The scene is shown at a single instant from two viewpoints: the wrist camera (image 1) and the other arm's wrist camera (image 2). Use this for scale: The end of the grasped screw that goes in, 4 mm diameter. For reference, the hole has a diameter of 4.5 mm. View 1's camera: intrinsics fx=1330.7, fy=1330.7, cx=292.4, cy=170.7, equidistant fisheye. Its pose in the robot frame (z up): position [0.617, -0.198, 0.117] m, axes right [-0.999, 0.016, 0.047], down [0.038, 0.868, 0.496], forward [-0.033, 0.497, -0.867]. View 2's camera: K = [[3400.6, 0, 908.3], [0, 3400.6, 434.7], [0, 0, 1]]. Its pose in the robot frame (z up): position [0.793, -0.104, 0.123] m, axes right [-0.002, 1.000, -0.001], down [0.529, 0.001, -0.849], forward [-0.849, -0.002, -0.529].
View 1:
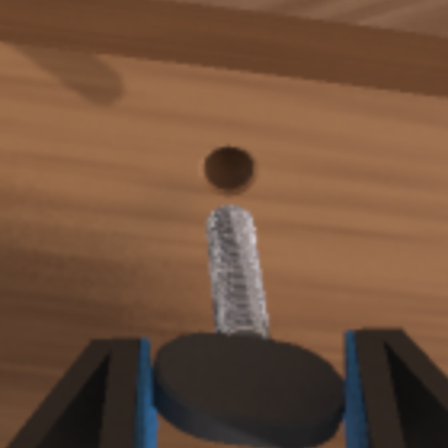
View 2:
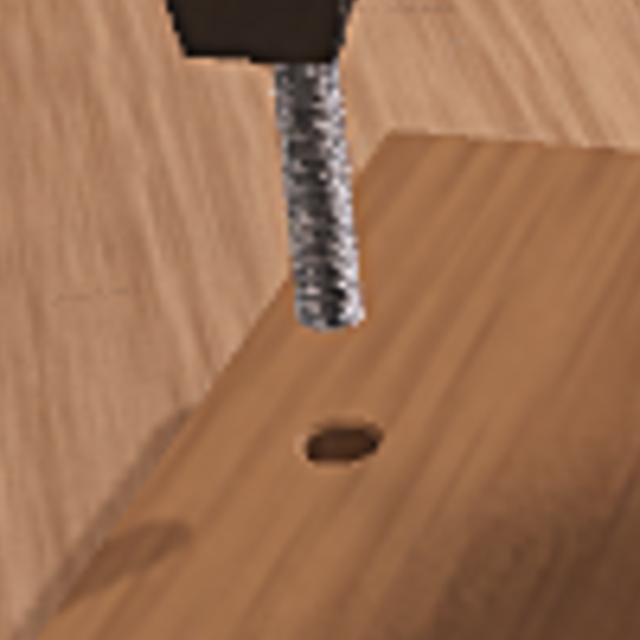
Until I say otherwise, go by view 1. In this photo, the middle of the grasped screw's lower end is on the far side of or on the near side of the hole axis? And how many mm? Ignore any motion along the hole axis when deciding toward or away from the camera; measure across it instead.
Far side, 0.2 mm
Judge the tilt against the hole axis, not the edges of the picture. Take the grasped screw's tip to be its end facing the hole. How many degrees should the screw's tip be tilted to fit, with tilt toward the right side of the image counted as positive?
3°
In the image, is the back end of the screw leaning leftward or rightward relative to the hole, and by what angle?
Rightward, 3°
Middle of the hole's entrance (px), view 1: (228, 170)
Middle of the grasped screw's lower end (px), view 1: (229, 223)
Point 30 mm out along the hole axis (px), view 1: (231, 382)
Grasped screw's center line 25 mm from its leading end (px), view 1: (252, 415)
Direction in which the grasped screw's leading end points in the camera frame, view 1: [-0.10, -0.49, 0.87]
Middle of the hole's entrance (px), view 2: (338, 441)
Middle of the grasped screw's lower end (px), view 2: (329, 318)
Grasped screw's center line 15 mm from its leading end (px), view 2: (306, 83)
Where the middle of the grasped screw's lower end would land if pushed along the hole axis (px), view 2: (342, 440)
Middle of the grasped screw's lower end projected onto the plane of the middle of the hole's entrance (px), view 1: (228, 172)
